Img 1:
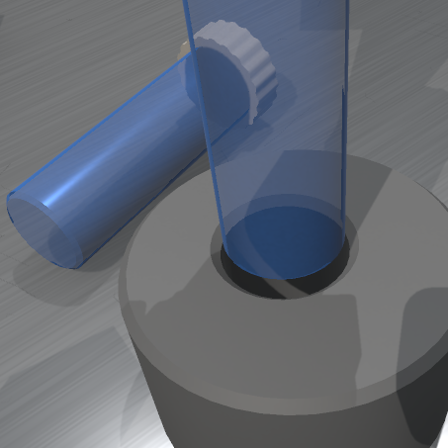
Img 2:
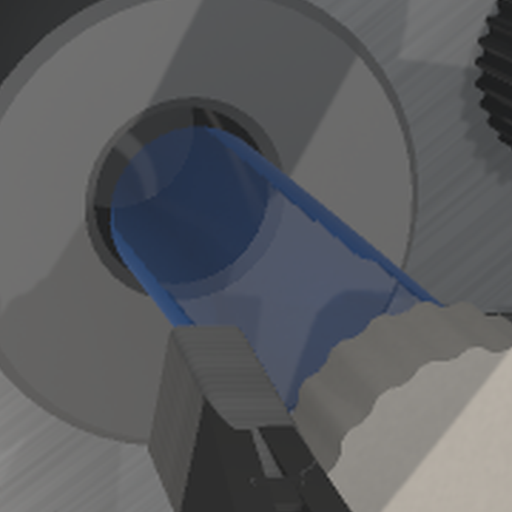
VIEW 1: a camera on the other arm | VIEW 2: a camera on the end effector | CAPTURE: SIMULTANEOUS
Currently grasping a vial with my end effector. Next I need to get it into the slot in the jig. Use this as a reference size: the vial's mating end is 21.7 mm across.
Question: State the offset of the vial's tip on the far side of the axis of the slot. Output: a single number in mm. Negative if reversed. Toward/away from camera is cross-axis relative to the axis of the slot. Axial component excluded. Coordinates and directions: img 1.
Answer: -0.5
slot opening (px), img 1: (284, 243)
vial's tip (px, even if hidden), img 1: (284, 238)
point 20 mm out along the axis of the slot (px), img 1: (277, 152)
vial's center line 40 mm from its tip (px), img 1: (268, 20)
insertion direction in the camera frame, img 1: [0.01, 0.60, 0.80]
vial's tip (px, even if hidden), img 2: (190, 208)
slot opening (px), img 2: (186, 200)
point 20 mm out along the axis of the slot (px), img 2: (238, 254)
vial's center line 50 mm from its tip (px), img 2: (344, 369)
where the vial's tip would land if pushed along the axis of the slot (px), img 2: (186, 204)
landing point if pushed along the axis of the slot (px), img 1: (284, 245)
